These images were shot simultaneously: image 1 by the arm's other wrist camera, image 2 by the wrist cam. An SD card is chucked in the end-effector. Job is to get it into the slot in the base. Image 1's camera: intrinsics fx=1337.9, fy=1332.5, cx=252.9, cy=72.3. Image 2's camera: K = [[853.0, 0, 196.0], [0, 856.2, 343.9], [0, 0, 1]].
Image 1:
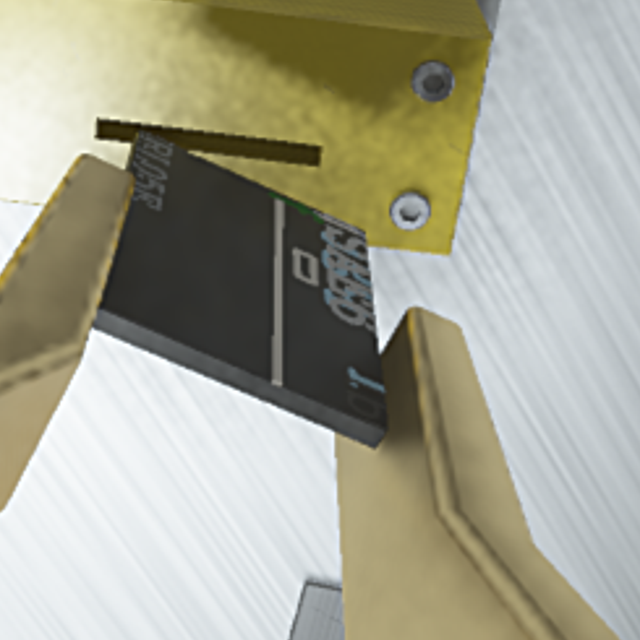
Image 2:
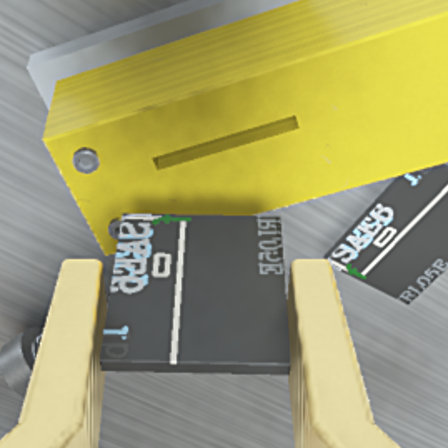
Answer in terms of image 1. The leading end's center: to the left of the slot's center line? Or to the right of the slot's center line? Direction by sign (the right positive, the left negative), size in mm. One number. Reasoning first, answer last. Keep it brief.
Leading end at [249, 188], slot at [208, 142]
Gap along the axis ≈ 15.7 mm
Pushed straight in, it lands at [254, 129]
Its miss has a component of 43.8 px to the right
Scale that way ≈ 9.33 px/mm
Offset = 43.8 / 9.33 = 4.7 mm
Answer: +4.7

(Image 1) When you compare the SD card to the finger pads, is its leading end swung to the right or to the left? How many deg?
left, 2 degrees

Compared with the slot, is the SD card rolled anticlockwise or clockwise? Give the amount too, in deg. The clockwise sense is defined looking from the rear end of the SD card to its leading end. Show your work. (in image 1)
Across its leading end, its midline runs from [135, 137] to [360, 238]
Matched to the slot, that would run from [124, 173] to [373, 203]
So it's rolled about 19° clockwise
Answer: clockwise, 19 degrees

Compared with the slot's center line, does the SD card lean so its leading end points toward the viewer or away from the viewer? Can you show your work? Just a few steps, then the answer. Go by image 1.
If it were straight, the SD card would be seen about 24° from end-on
It's seen about 26° from end-on
Its rear end leans 26 - 24 = 2° away from the viewer, so its leading end points toward the viewer
Answer: toward

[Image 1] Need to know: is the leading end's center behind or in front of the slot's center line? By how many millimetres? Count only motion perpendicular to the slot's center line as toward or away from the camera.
in front, 2.1 mm

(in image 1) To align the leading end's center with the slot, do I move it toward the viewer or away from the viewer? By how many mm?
away, 2.1 mm

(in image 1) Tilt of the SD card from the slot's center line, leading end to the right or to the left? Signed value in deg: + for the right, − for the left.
-1
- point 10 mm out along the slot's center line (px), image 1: [202, 179]
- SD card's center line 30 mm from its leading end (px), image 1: [239, 364]
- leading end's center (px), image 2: [201, 219]
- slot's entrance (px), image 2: [224, 143]
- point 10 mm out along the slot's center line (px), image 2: [225, 179]
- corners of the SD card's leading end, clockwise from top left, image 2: [122, 212], [280, 215], [279, 226], [123, 224]
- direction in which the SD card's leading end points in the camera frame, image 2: [0.03, -0.69, 0.72]
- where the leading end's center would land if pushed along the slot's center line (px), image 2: [201, 161]
